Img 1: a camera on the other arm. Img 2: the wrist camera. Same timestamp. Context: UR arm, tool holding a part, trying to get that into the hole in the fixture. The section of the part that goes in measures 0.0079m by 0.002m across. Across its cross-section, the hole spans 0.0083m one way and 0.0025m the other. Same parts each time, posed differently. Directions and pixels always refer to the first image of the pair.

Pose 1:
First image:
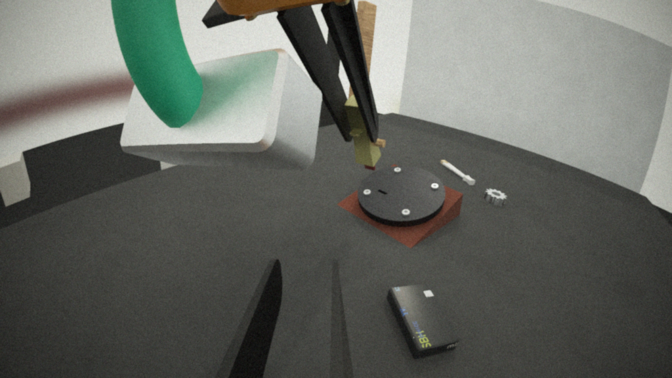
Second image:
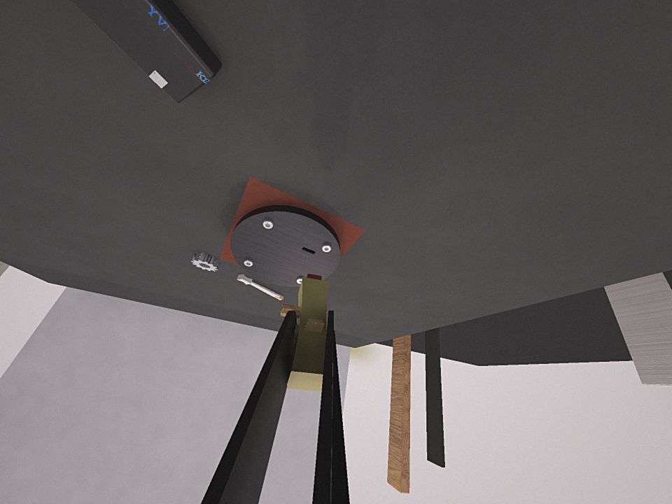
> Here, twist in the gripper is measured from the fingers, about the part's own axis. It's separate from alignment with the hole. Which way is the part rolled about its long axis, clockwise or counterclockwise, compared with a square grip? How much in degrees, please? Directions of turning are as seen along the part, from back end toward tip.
15° clockwise

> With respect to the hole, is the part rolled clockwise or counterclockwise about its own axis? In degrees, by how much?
15° counterclockwise

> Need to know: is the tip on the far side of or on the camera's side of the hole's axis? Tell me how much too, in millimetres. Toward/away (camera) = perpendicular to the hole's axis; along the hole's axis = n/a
7.5 mm to the camera's side

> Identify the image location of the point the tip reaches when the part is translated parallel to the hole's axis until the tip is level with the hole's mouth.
[372, 198]

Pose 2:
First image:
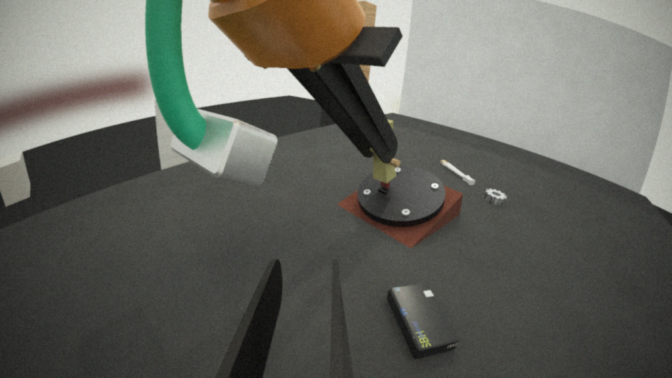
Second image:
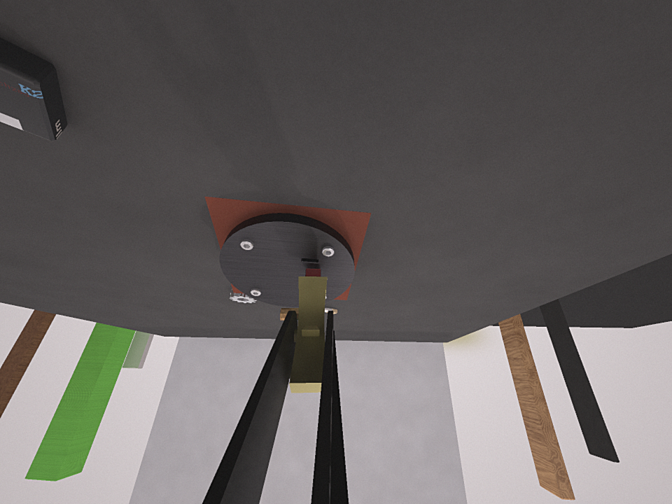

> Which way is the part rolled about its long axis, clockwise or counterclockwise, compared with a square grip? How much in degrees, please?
4° clockwise

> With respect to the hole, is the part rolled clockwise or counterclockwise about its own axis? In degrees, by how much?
3° counterclockwise

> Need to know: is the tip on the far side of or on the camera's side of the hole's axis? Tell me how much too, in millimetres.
5.7 mm to the far side

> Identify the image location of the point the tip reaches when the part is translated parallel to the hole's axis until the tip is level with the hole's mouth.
[385, 187]

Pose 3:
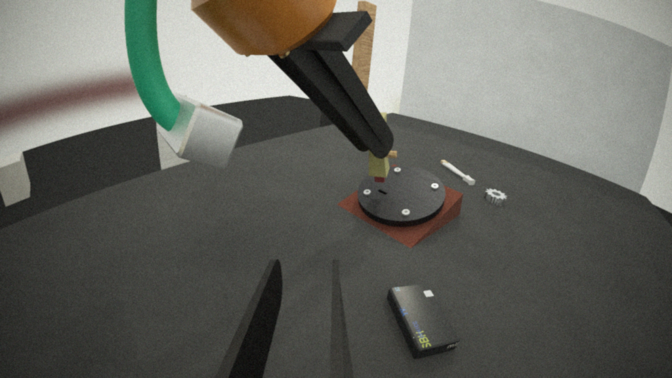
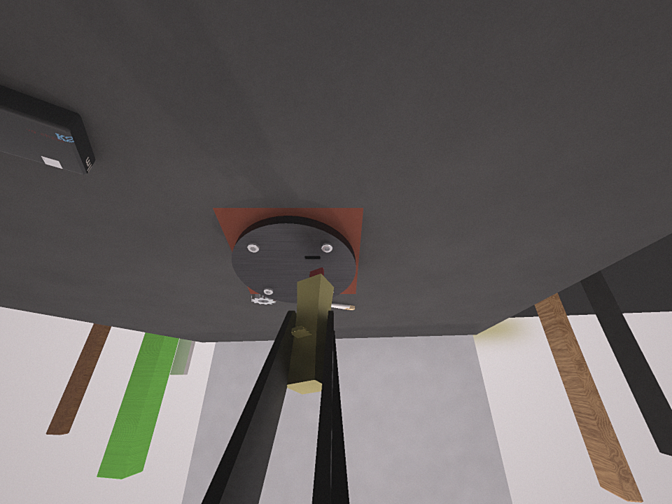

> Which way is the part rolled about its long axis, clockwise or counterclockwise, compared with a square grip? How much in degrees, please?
28° counterclockwise

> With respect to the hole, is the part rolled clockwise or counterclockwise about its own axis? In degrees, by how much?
28° counterclockwise

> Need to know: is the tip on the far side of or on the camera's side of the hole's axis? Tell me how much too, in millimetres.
2.5 mm to the far side

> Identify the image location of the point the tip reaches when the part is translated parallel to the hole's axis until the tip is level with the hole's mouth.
[380, 189]

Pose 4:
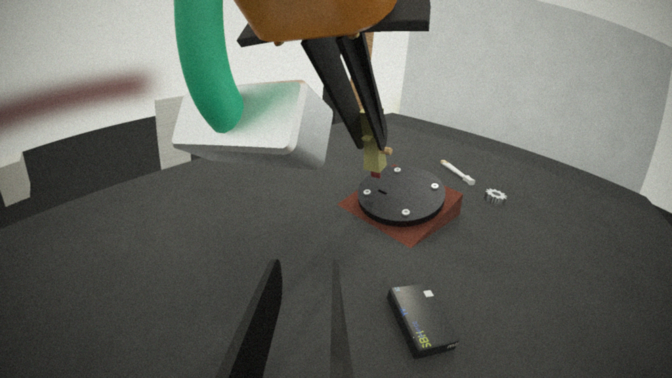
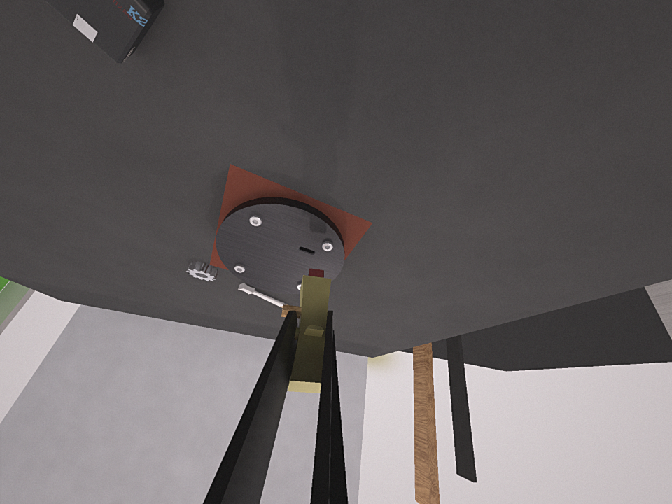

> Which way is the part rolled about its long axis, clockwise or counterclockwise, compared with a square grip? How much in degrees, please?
13° clockwise

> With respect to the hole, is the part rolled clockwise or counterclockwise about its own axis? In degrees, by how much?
14° counterclockwise

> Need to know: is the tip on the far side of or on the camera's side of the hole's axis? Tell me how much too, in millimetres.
5.2 mm to the far side

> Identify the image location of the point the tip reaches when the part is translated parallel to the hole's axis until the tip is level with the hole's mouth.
[376, 188]
